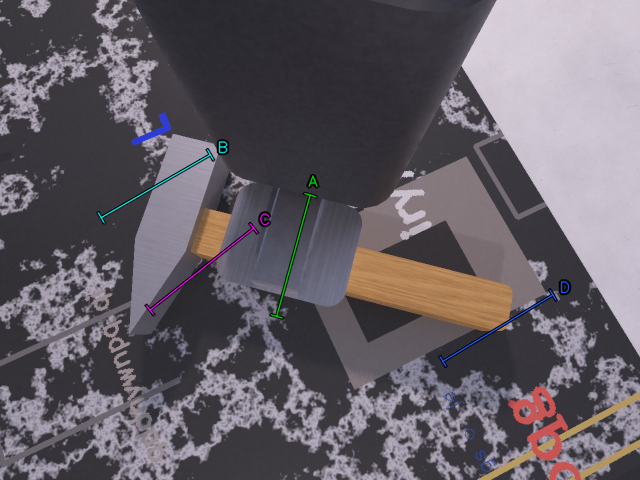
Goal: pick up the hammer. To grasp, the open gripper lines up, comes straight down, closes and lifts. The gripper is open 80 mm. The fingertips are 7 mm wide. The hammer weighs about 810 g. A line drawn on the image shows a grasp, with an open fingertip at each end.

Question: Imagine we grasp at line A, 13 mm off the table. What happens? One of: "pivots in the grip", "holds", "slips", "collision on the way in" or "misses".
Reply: pivots in the grip
